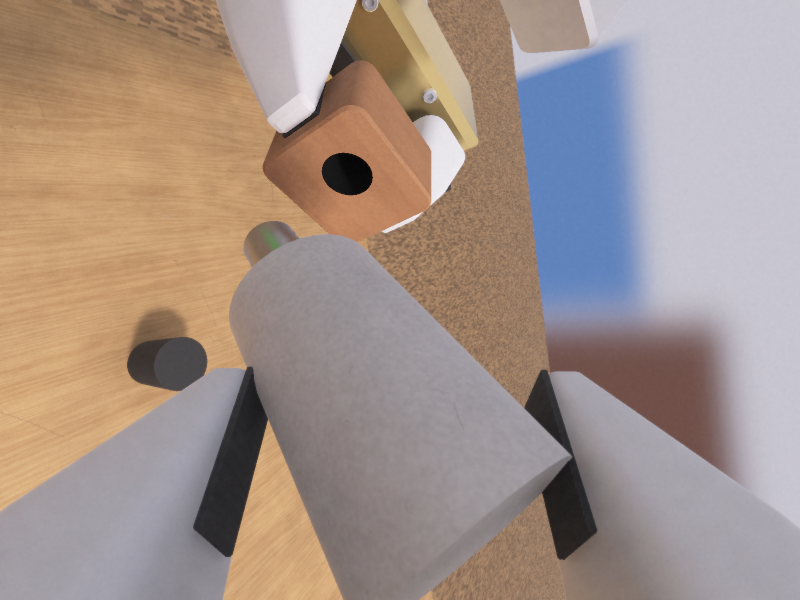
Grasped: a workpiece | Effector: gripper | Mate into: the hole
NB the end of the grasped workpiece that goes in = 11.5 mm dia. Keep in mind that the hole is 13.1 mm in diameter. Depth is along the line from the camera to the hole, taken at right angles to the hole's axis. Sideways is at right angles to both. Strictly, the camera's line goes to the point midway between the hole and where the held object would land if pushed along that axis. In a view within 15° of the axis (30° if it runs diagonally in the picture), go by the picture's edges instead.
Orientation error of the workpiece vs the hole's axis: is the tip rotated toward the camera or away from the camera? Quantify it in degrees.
away, 21 degrees
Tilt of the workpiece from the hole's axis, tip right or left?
left
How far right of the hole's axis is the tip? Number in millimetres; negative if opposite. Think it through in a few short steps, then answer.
Tip at (269, 243), hole at (347, 175)
Gap along the axis ≈ 26.2 mm
Pushed straight in, it lands at (293, 167)
Its miss has a component of 53.7 px left
Scale that way ≈ 4.07 px/mm
Offset = 53.7 / 4.07 = 13.2 mm
Final answer: -13.2
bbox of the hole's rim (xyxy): [321, 152, 372, 195]
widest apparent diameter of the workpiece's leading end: 51 px
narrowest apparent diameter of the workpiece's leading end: 41 px
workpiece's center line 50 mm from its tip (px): (395, 427)
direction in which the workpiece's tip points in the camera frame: [-0.55, -0.62, 0.56]
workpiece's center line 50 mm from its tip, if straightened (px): (187, 498)
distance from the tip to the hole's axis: 13.6 mm
